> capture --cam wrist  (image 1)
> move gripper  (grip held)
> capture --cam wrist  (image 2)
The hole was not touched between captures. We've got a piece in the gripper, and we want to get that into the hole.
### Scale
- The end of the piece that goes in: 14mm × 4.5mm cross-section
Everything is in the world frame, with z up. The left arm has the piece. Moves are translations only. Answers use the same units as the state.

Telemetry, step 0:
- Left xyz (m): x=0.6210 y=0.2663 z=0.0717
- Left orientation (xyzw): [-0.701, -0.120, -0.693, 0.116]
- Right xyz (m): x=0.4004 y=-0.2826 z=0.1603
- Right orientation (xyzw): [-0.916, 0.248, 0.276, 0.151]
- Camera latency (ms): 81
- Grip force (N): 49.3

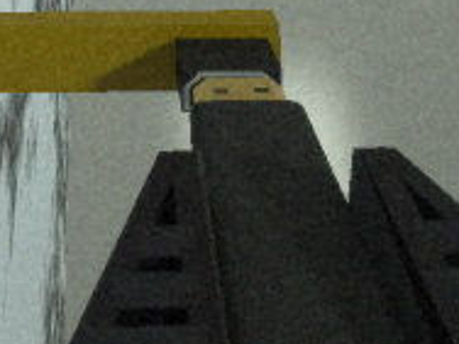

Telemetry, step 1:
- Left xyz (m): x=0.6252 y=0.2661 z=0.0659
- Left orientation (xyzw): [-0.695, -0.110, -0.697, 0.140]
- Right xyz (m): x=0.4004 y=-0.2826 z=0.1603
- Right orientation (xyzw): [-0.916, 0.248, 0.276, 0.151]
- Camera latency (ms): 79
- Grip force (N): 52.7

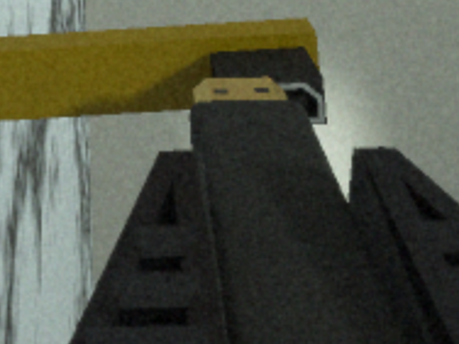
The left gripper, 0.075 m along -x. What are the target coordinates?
x=0.5502 y=0.2661 z=0.0659
